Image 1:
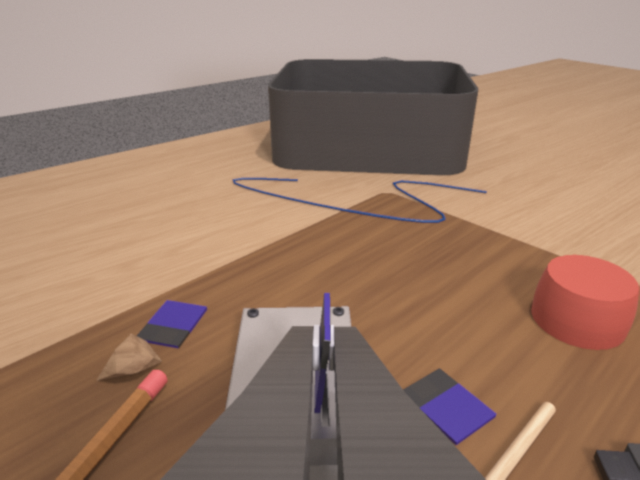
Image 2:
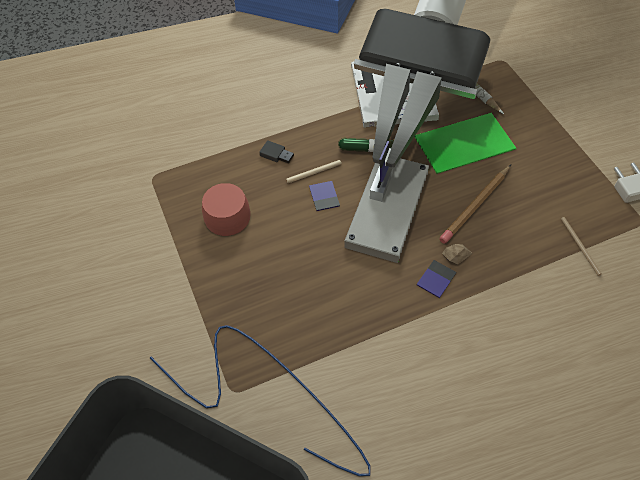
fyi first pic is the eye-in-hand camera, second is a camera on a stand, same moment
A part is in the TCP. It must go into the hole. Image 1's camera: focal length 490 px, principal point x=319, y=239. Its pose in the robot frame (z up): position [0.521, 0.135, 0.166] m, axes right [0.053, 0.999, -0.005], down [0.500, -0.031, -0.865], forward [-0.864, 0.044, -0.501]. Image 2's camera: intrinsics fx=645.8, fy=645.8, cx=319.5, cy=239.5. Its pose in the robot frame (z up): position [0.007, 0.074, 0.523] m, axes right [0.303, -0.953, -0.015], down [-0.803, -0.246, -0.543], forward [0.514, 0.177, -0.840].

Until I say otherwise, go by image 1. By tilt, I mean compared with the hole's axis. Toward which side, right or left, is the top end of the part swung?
right
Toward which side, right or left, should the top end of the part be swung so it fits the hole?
left
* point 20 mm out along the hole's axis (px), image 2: x=383, y=165
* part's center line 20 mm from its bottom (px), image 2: x=384, y=158
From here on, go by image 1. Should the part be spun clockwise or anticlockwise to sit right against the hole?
anticlockwise
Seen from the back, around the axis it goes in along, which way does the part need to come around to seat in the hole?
Counterclockwise
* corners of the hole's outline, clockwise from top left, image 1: x=320, y=373, x=327, y=372, x=329, y=425, x=322, y=425
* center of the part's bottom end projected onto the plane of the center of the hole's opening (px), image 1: x=317, y=401
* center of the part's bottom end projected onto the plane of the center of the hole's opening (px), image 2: x=384, y=177
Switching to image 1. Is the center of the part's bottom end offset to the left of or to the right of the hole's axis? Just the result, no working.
left
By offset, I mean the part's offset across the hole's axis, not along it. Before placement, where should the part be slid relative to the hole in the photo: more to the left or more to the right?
It should be slid more to the right.
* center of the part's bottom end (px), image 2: x=385, y=172
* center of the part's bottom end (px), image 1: x=317, y=386
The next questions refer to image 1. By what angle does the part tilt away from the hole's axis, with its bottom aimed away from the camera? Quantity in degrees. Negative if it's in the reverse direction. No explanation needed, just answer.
0.1
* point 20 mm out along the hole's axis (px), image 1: x=324, y=356
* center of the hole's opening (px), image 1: x=324, y=397
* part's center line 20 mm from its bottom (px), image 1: x=323, y=343
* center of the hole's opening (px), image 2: x=381, y=178
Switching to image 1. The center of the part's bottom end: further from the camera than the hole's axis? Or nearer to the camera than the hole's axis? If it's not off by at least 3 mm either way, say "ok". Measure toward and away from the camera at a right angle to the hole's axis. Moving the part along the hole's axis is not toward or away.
ok
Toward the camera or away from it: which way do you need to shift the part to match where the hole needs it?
Away
